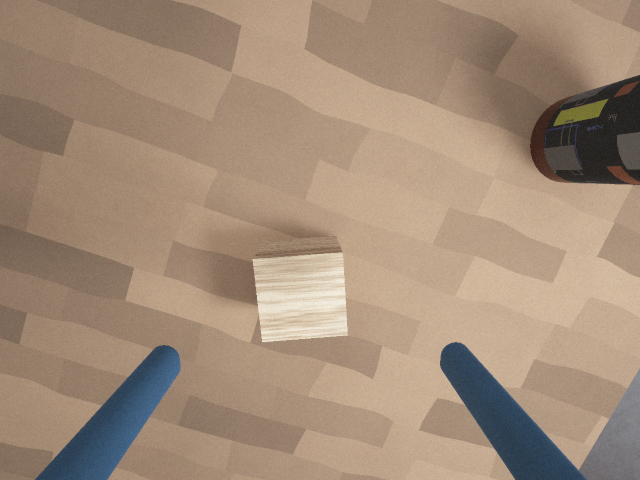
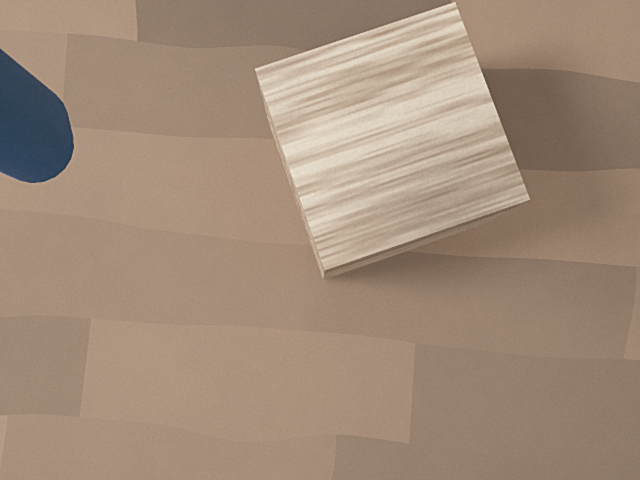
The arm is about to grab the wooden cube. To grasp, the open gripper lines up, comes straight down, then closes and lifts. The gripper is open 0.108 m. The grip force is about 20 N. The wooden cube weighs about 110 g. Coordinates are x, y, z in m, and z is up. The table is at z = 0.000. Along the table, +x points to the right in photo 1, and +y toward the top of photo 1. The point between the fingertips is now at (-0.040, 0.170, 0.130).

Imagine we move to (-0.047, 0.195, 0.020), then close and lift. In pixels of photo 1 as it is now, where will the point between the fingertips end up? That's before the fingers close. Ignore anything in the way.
(302, 244)

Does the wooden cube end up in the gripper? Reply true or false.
true
